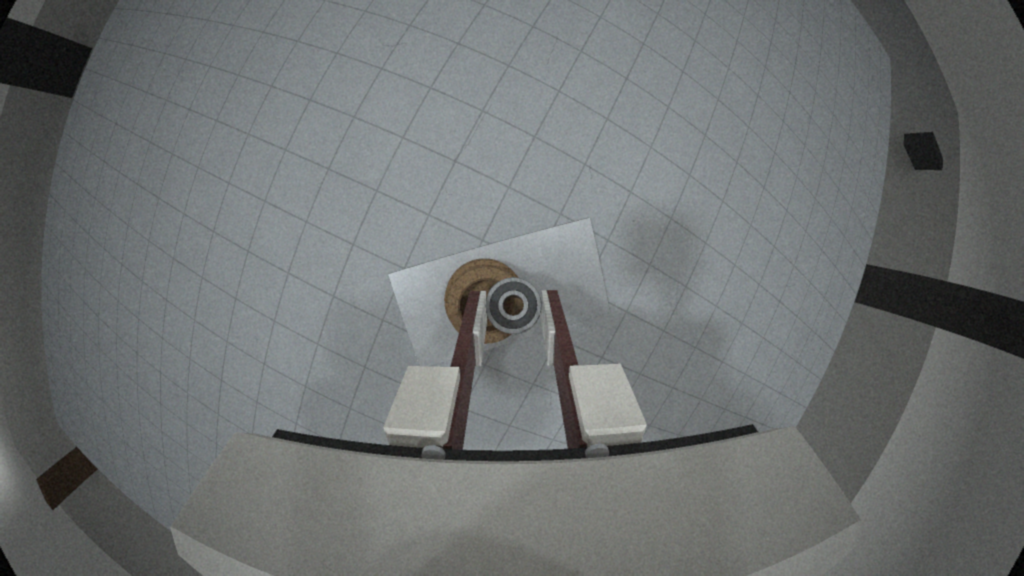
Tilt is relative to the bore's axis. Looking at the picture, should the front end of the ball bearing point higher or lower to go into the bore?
higher
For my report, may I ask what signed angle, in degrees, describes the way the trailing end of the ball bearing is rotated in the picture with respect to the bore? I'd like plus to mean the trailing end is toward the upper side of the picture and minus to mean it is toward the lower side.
+20.2°
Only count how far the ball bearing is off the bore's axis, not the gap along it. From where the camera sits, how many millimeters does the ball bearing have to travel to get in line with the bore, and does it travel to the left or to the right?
12 mm, to the left
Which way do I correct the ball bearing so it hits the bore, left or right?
left
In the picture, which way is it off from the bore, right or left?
right
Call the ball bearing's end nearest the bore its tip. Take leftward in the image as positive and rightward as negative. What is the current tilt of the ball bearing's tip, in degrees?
-10.7°
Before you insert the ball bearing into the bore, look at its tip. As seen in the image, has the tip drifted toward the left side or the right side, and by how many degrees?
The right side, 10.7 degrees
